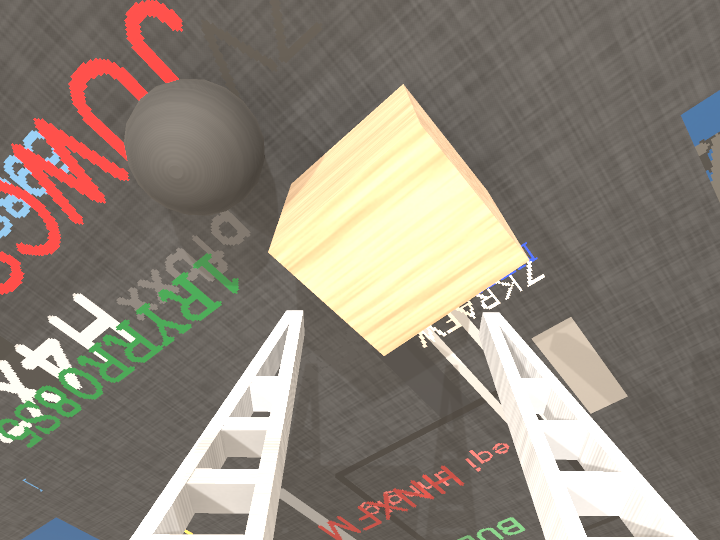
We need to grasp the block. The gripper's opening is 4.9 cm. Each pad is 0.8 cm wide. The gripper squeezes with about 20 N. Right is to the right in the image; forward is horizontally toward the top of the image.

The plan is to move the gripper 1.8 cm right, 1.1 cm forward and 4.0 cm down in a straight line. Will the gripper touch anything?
Yes.
